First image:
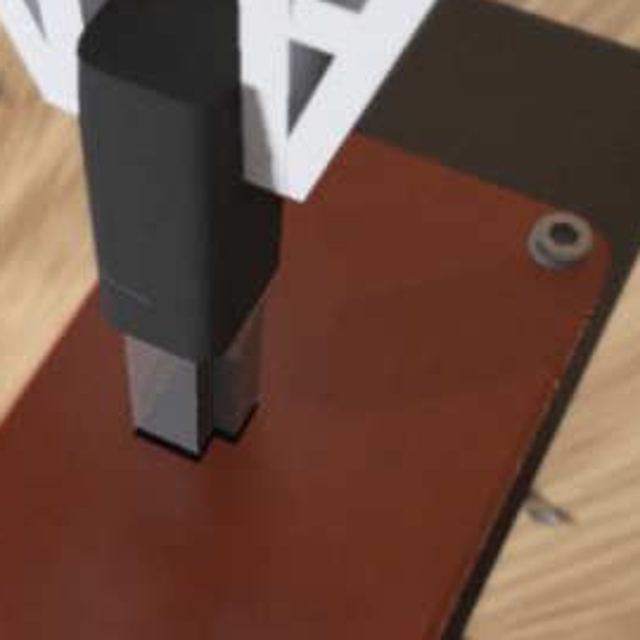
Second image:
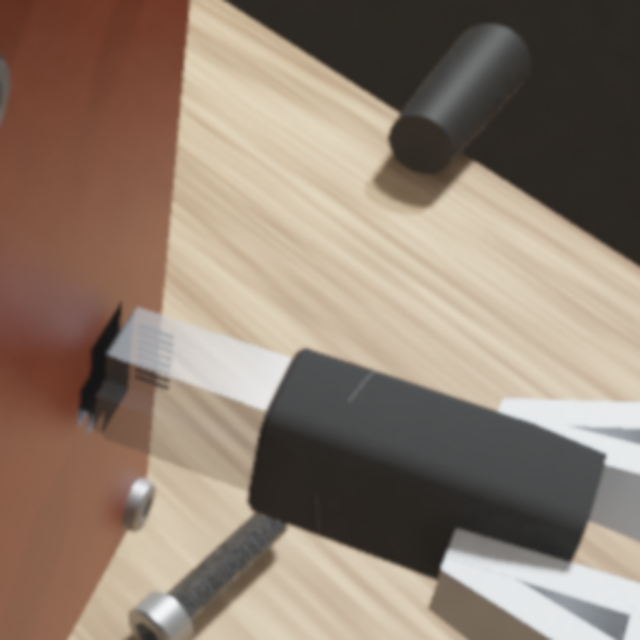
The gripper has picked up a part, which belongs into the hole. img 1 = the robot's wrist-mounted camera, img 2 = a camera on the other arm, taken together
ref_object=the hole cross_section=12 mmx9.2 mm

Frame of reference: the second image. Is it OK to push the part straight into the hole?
Yes. It's lined up and straight, so guide it straight in.

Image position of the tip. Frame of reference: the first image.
(194, 393)

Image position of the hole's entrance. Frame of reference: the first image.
(195, 401)

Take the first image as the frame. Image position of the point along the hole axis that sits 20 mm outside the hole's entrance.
(191, 260)

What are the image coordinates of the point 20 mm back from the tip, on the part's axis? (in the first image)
(191, 248)

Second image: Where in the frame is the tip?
(117, 373)

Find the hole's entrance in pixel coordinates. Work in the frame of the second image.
(104, 368)

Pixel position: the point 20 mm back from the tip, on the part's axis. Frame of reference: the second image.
(326, 446)

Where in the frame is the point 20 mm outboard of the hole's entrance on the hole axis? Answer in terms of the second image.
(311, 441)

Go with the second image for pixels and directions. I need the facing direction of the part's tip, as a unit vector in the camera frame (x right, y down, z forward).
[-0.88, -0.32, 0.34]

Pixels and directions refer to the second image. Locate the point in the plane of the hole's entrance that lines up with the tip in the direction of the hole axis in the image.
(104, 368)

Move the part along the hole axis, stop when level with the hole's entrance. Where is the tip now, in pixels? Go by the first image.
(194, 401)
